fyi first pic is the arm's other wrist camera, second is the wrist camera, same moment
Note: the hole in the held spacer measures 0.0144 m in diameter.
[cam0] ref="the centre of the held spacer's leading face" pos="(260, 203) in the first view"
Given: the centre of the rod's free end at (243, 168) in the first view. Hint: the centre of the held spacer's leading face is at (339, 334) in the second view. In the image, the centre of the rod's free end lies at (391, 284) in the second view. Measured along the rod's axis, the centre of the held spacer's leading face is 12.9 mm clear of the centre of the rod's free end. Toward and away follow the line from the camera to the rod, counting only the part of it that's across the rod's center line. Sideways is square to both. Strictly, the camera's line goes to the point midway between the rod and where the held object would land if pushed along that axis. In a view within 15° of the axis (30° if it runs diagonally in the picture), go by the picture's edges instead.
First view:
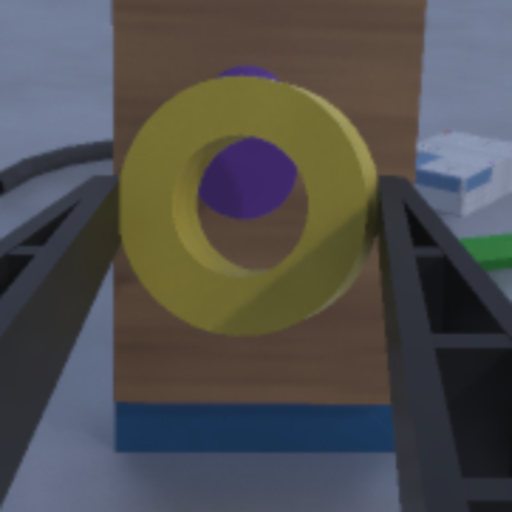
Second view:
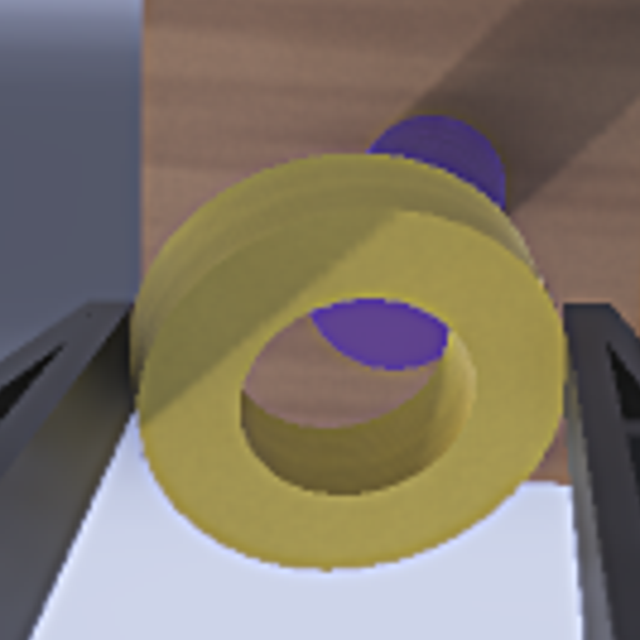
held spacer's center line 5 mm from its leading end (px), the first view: (246, 205)
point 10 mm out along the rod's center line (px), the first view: (242, 194)
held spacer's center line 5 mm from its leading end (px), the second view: (352, 377)
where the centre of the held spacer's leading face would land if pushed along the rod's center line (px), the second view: (364, 281)
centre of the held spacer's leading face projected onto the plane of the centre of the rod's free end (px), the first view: (260, 170)
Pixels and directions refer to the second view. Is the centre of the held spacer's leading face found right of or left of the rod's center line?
left
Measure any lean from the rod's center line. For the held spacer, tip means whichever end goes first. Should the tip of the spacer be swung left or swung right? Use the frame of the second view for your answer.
It should be swung right.
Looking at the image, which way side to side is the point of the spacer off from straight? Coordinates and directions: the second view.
Left
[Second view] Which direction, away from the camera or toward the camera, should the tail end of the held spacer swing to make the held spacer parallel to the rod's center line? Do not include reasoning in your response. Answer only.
toward
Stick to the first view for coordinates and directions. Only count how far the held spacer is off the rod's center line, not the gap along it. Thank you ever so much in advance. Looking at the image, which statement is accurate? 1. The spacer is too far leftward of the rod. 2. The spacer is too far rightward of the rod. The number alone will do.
2
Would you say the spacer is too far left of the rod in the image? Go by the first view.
No
